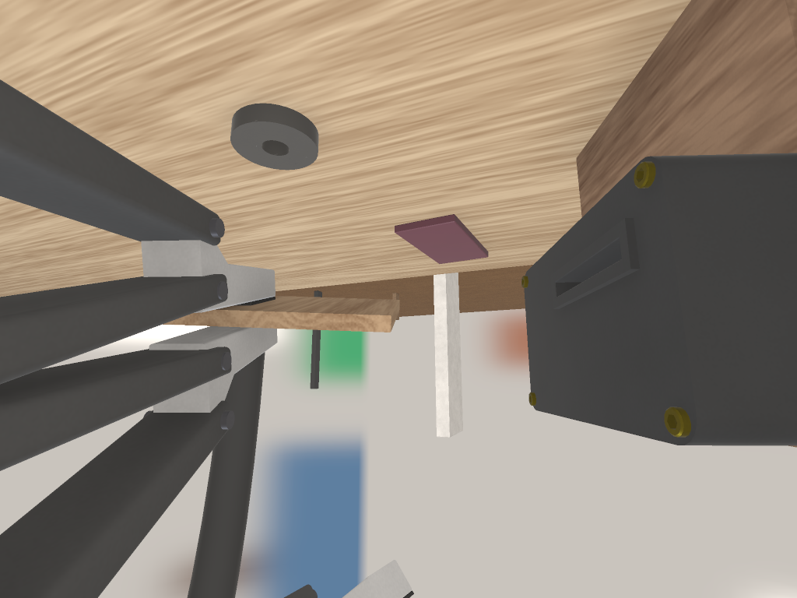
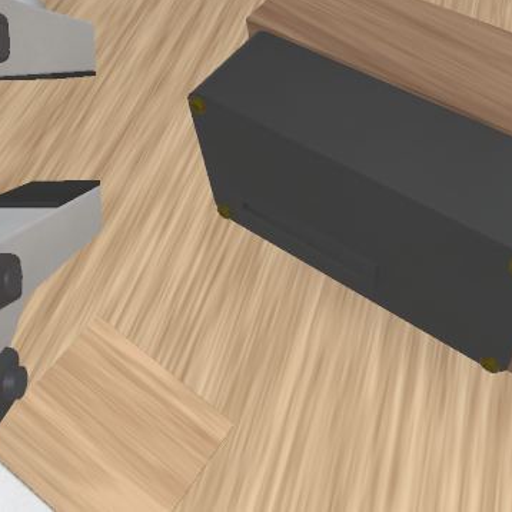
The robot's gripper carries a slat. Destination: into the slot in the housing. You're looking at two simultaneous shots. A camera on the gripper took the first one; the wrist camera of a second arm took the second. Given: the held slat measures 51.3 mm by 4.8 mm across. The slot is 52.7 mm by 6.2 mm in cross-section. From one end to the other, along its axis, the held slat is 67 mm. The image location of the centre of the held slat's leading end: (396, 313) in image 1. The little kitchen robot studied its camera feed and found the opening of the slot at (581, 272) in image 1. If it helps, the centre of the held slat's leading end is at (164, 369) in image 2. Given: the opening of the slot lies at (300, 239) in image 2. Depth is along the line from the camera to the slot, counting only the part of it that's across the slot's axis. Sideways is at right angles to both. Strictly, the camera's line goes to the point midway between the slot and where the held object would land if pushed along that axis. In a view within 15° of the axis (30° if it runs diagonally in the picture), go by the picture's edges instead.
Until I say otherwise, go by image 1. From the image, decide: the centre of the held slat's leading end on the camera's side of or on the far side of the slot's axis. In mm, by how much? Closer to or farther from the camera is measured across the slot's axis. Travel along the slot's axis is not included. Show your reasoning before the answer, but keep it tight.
Image 1: leading end at (396, 313), slot at (581, 272)
Image 2: leading end at (164, 369), slot at (300, 239)
Let g be the gap along the axis, d the offset away from image 1's camera, and s the offset downward in image 1
s ≈ 13.3 mm
In image 1 it looks 57.8 mm out along the axis: 0.92 g + 0.38 d - 0.02 s = 57.8
In image 2 it looks -7.3 mm across the axis (right is positive): 0.98 d - 0.18 s = -7.3
Solving: g = 65.2 mm, d = -5.0 mm
Answer: Camera's side, 5.0 mm
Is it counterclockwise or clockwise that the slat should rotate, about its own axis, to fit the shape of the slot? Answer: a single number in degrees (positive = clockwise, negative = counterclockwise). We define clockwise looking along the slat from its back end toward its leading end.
-16
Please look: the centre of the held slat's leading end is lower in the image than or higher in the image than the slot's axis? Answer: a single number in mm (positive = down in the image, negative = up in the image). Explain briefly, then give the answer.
Leading end at (396, 313), slot at (581, 272)
Gap along the axis ≈ 64.9 mm
Pushed straight in, it lands at (587, 311)
Its miss has a component of 38.6 px down in the image
Scale that way ≈ 2.91 px/mm
Offset = 38.6 / 2.91 = 13.3 mm
Answer: 13.3
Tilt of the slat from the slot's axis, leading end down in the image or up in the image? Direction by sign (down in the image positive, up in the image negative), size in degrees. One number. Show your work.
Leading end at (396, 313)
50 mm back along its center line: (253, 308)
If it were straight, that would be at (252, 314)
The difference has a component of 5.9 px up in the image
At about 2.86 px/mm, that's 5.9 / 2.86 = 2.1 mm
Its back end leans asin(2.1 / 50) = 2° that way, so its leading end points down in the image
Answer: 2
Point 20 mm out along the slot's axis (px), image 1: (523, 273)
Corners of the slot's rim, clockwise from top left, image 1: (554, 282), (618, 237), (621, 258), (555, 297)
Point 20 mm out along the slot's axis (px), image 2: (267, 281)
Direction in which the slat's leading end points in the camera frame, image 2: [0.56, -0.66, 0.50]
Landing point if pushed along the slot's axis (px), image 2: (293, 214)
